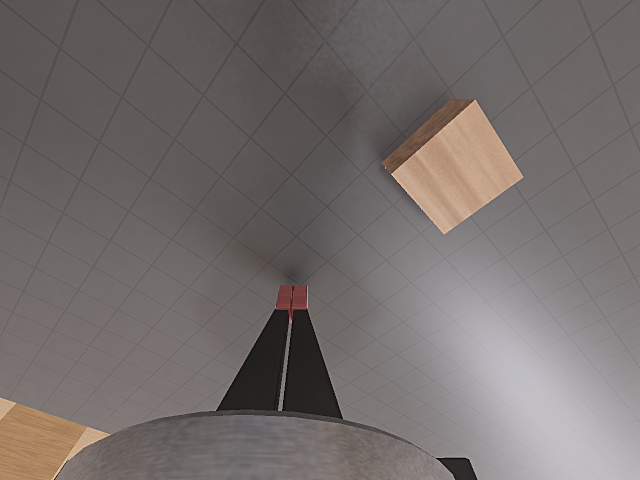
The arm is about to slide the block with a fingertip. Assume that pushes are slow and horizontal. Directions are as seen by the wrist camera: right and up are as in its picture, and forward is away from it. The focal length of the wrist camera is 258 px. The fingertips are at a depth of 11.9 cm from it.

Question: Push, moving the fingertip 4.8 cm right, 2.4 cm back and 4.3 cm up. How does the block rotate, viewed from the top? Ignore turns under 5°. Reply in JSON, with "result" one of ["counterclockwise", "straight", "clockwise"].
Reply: {"result": "straight"}

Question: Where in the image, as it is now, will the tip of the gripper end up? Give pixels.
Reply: (418, 188)
